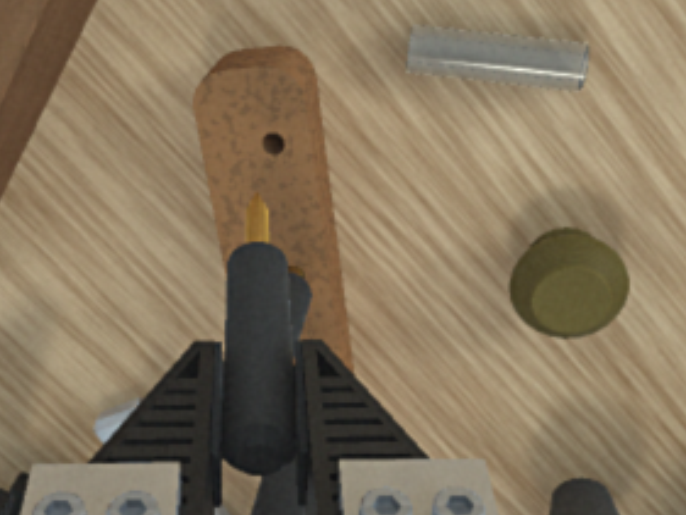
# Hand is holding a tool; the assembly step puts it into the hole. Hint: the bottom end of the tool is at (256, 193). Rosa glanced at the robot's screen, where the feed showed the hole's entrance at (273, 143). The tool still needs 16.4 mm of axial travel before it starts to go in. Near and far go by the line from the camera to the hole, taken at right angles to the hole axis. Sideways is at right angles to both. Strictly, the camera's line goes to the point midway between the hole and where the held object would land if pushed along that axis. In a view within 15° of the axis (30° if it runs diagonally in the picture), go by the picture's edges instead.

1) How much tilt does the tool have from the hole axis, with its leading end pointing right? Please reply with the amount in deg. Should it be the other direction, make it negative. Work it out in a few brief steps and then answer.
Leading end at (256, 193)
50 mm back along its center line: (258, 375)
If it were straight, that would be at (188, 326)
The difference has a component of 85.5 px right
At about 6.67 px/mm, that's 85.5 / 6.67 = 12.8 mm
Its tail end leans asin(12.8 / 50) = 15° that way, so its leading end points left
Answer: -15
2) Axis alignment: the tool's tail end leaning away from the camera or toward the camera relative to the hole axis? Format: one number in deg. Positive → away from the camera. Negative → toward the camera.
4
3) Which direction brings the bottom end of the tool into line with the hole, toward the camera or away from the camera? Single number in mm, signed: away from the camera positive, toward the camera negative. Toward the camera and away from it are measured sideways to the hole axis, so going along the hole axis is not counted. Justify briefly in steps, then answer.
Leading end at (256, 193), hole at (273, 143)
Gap along the axis ≈ 16.4 mm
Pushed straight in, it lands at (272, 162)
Its miss has a component of 16.9 px away from the camera
Scale that way ≈ 4.49 px/mm
Offset = 16.9 / 4.49 = 3.8 mm
Answer: -3.8
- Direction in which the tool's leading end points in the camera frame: [-0.02, -0.64, 0.77]
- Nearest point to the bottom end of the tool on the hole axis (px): (257, 173)
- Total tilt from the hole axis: 15°
